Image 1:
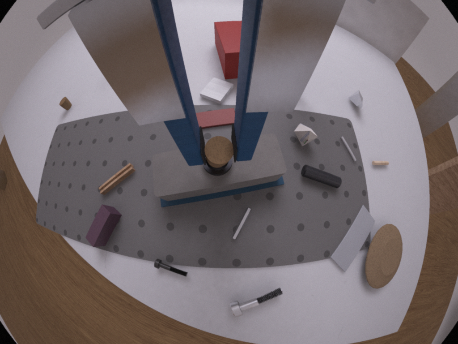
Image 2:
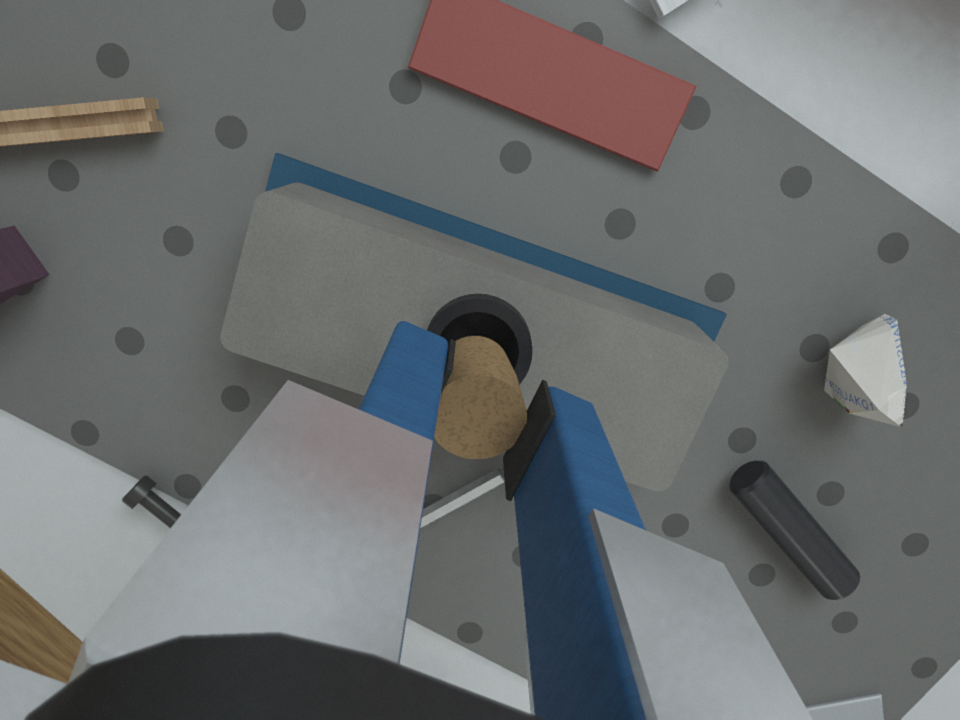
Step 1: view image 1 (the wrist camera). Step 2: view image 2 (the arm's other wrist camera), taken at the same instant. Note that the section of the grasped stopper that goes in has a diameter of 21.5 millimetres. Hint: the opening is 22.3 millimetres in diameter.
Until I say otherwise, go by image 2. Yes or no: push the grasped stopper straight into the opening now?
No. Tilt the grasped stopper's rear end 3.3 degrees left and 9.5 degrees closer to the camera, pivoting on its leading end. Move the grasped stopper 0.08 cm right and 0.17 cm closer to the camera. Then slide it straight in.
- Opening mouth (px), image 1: [217, 159]
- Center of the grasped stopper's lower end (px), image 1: [216, 158]
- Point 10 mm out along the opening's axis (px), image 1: [216, 155]
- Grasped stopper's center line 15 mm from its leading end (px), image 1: [218, 153]
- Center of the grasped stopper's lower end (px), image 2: [474, 367]
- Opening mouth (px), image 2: [477, 351]
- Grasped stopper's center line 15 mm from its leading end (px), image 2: [476, 395]
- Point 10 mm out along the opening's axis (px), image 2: [477, 363]
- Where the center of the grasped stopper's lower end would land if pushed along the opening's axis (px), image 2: [474, 357]
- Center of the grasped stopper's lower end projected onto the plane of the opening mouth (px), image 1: [217, 161]
